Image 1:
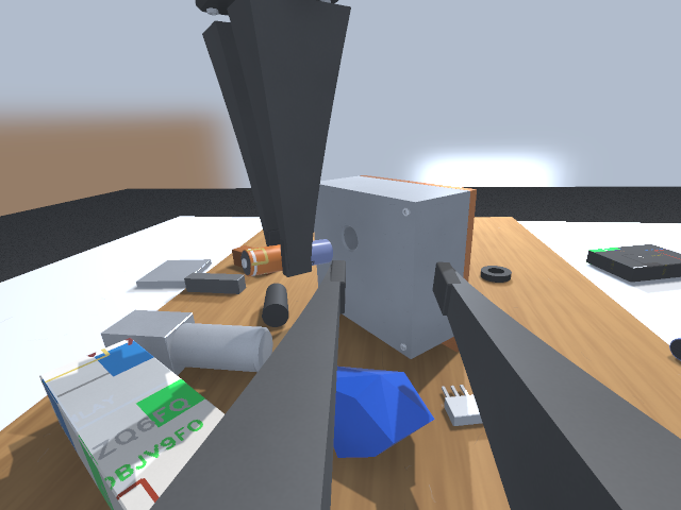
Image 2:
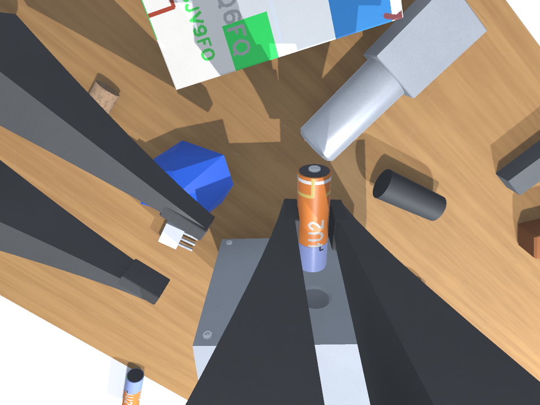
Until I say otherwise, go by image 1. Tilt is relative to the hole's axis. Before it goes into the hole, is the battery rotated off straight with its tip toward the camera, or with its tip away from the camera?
It's rotated with its tip away from the camera.

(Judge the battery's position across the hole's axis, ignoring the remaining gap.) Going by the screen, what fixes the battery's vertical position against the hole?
Bring it higher

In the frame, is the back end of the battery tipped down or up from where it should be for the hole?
up

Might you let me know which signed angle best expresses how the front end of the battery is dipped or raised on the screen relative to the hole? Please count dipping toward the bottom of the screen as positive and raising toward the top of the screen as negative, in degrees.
+5°

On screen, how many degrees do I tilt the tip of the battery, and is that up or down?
5°, up
